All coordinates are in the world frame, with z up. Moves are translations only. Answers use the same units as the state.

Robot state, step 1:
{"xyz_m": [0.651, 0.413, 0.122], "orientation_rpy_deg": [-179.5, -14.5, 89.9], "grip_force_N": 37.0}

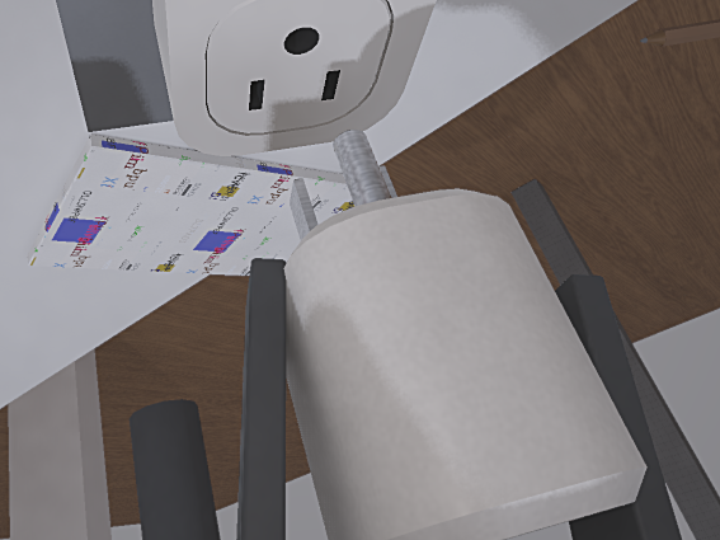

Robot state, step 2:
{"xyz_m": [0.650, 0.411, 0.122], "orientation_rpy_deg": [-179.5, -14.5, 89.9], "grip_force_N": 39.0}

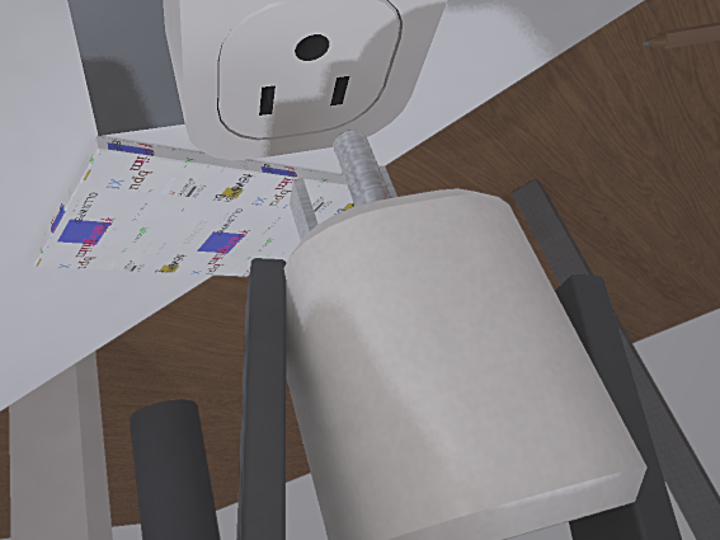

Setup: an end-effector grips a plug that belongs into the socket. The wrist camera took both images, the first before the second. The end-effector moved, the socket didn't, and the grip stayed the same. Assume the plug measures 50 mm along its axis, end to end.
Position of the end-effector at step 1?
[0.651, 0.413, 0.122]
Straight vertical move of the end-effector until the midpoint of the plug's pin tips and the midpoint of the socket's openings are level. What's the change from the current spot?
[0.000, 0.000, -0.018]
